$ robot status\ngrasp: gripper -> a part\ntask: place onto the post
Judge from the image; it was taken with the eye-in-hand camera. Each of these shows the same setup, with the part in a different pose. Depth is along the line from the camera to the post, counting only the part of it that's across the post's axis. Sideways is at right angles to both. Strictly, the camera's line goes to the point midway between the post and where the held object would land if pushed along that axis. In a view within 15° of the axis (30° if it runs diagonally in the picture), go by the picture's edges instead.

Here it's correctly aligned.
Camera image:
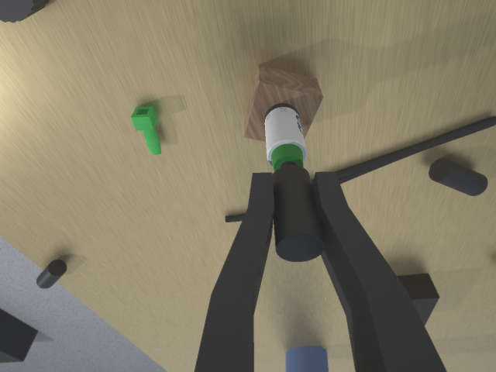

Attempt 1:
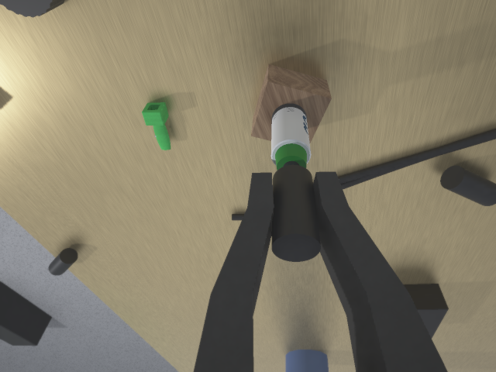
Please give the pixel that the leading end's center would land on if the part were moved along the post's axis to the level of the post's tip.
(292, 175)
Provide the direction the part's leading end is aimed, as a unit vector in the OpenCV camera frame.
[0.07, -0.69, 0.72]

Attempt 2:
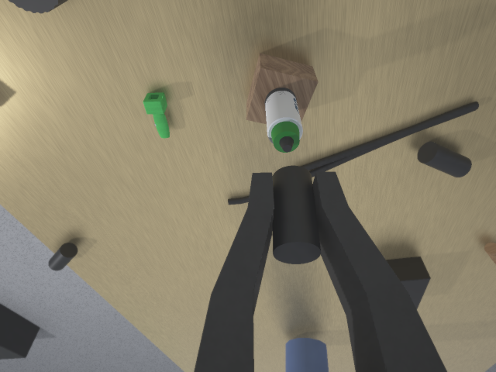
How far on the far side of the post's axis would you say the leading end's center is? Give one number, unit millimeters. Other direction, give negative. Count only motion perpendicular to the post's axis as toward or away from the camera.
-2.8
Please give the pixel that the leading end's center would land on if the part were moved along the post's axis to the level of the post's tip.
(286, 144)
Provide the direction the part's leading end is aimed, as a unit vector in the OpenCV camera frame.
[0.04, -0.77, 0.64]

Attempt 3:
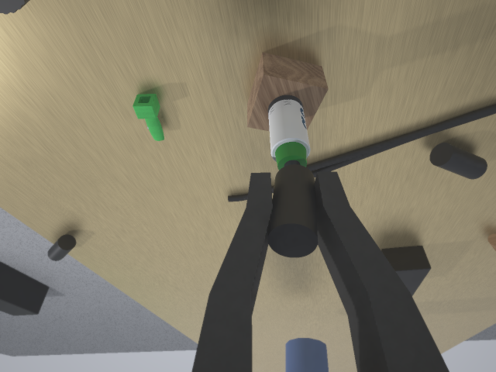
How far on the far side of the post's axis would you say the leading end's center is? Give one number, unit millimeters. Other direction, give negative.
-2.0
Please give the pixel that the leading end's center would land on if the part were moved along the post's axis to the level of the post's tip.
(293, 171)
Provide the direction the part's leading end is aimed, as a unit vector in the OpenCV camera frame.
[0.14, -0.60, 0.79]

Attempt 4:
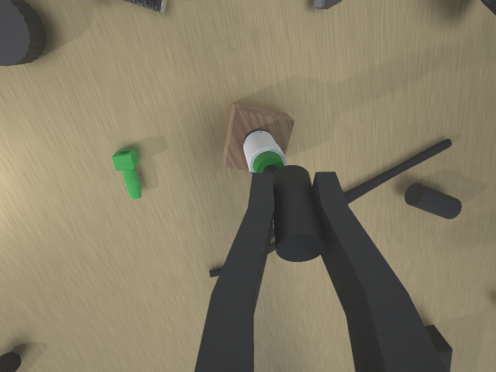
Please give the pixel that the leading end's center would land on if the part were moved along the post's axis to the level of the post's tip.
(287, 175)
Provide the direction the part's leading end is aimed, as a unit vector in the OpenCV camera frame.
[0.00, -0.70, 0.72]

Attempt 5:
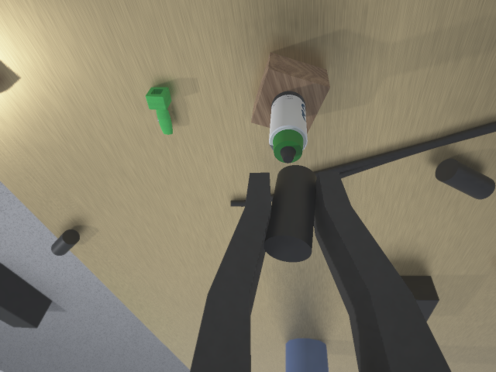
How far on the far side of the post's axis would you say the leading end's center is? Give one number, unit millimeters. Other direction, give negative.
1.5
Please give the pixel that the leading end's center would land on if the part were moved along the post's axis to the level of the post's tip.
(296, 161)
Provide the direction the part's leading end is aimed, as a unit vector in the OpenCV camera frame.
[0.20, -0.72, 0.67]

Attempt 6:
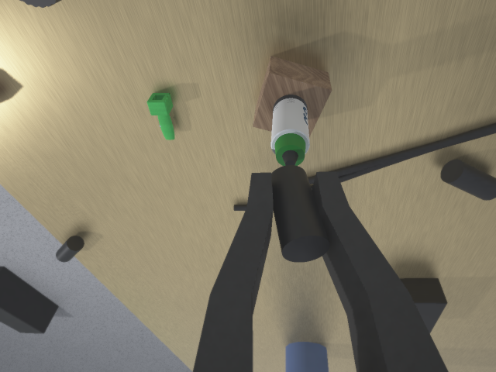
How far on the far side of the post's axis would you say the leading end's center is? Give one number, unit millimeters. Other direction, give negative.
0.7
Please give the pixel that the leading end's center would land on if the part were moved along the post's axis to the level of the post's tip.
(287, 165)
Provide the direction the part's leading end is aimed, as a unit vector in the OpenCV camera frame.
[-0.09, -0.71, 0.70]

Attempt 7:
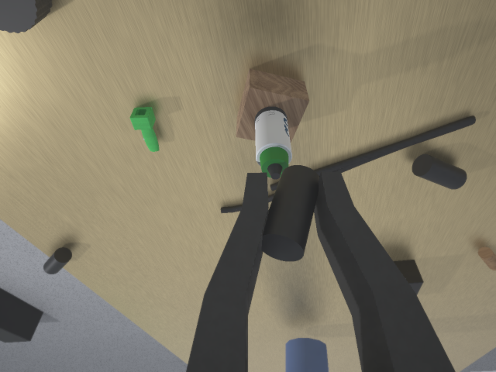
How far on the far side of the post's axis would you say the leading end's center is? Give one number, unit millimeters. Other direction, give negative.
-9.2
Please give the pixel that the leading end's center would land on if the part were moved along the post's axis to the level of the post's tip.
(297, 160)
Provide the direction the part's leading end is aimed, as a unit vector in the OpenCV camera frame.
[0.32, -0.71, 0.63]
